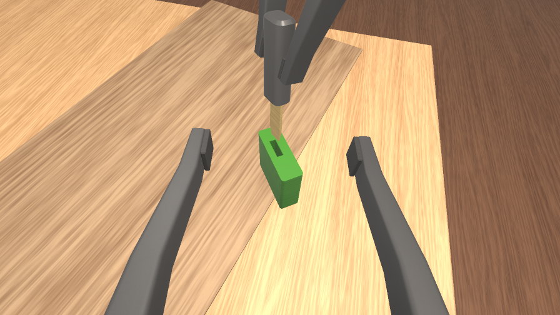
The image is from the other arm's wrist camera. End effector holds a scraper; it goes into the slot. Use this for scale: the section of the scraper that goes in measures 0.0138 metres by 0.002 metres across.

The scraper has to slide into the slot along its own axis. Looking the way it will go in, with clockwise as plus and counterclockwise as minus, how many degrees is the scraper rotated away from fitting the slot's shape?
-8.6°
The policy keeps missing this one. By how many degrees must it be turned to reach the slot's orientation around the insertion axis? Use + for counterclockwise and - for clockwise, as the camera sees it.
-8.6°
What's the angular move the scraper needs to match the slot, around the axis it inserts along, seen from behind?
8.6 degrees clockwise
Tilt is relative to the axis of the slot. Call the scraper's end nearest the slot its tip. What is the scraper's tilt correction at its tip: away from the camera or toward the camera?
The tip needs 10.7° away from the camera.
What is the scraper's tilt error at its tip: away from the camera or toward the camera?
The tip is off by 10.7° toward the camera.
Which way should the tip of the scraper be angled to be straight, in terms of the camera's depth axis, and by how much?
Away from the camera, 10.7°
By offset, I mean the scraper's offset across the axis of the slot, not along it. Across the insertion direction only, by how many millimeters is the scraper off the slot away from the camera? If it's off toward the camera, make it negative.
+2 mm
